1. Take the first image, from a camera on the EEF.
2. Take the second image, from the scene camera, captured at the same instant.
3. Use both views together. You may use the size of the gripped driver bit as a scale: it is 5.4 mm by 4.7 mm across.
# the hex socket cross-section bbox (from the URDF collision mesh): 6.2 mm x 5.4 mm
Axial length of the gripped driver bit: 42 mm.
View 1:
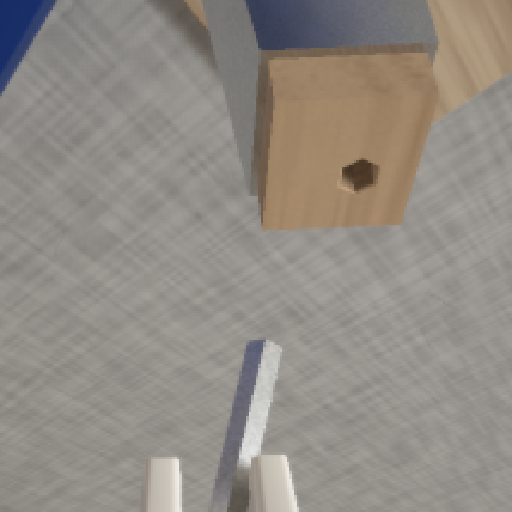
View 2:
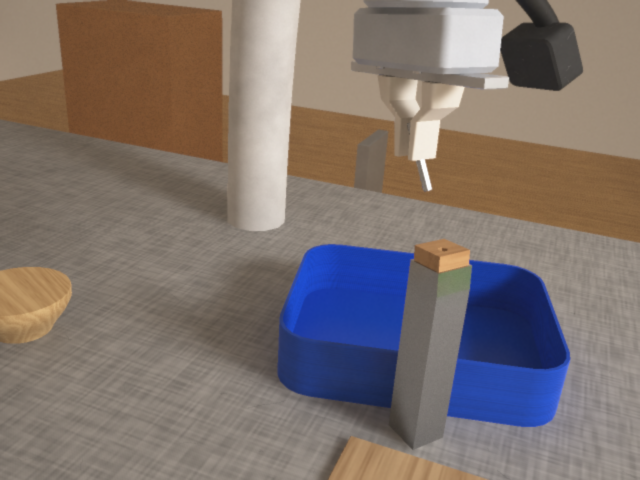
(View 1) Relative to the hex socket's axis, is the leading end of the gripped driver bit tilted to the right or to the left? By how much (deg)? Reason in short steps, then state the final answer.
Leading end at (264, 346)
20 mm back along its center line: (234, 482)
If it were straight, that would be at (277, 474)
The difference has a component of 45.7 px to the left
At about 7.88 px/mm, that's 45.7 / 7.88 = 5.8 mm
Its back end leans asin(5.8 / 20) = 17° that way, so its leading end points to the right
Final answer: right, 17 deg

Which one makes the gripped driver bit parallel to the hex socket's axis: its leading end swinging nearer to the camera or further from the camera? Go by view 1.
further
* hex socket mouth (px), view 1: (358, 177)
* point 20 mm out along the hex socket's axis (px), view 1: (377, 273)
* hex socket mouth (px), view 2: (443, 249)
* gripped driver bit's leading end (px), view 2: (427, 190)
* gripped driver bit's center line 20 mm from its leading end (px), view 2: (419, 158)
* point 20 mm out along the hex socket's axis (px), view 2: (445, 217)
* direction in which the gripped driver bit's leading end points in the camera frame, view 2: [0.27, 0.94, 0.20]
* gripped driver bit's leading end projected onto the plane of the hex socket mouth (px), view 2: (424, 241)
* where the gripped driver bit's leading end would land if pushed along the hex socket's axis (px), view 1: (248, 183)

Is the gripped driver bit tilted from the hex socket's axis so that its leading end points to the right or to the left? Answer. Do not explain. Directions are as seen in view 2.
right

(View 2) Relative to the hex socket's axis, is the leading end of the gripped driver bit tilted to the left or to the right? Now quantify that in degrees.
right, 18 deg
